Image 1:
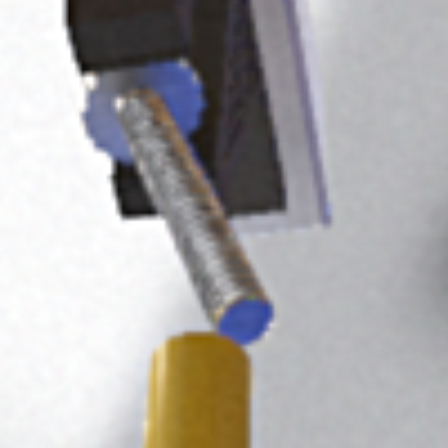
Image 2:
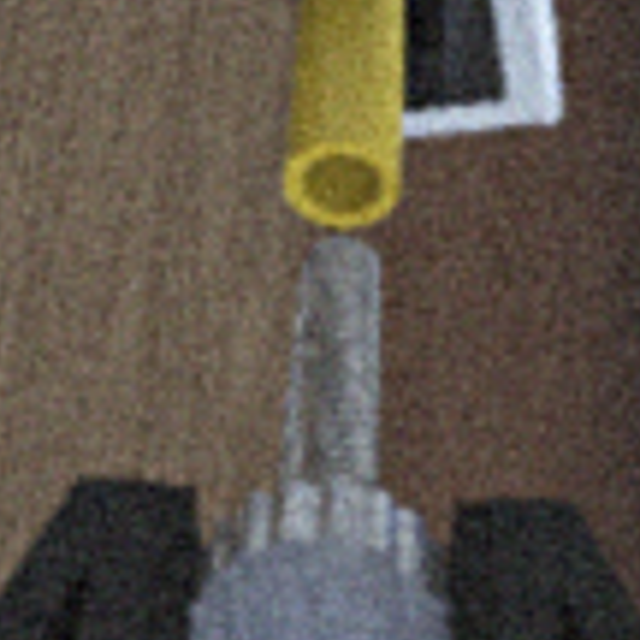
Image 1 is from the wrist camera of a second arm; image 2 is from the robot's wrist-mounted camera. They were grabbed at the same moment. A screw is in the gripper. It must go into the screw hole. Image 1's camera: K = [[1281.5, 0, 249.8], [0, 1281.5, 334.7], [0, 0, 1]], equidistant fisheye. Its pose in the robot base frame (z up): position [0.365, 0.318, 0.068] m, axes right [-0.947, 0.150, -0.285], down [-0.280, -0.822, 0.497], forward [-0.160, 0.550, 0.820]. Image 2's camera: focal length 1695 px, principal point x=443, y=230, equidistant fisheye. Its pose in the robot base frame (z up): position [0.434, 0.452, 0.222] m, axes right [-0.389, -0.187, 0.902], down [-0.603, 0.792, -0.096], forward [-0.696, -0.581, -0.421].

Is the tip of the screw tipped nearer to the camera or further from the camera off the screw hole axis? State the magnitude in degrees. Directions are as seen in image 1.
nearer, 3 degrees

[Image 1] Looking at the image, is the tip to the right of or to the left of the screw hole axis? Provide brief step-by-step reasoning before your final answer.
Tip at x=245, y=323, screw hole at x=200, y=368
Gap along the axis ≈ 5.2 mm
Pushed straight in, it lands at x=244, y=365
Its miss has a component of 43.6 px to the right
Scale that way ≈ 11.57 px/mm
Offset = 43.6 / 11.57 = 3.8 mm
Answer: right

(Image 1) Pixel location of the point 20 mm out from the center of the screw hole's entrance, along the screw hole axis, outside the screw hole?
x=207, y=221

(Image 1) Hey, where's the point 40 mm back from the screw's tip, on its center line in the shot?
x=138, y=103

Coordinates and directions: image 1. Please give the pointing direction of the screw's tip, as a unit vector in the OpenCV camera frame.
[0.30, 0.63, -0.71]

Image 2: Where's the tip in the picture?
x=340, y=269

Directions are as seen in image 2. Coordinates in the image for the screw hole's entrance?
x=341, y=185

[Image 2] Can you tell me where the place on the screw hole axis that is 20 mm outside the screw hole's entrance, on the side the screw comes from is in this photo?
x=331, y=386

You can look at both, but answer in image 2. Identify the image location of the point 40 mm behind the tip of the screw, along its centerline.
x=321, y=603

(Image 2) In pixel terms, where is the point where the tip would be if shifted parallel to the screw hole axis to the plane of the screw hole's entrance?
x=343, y=221
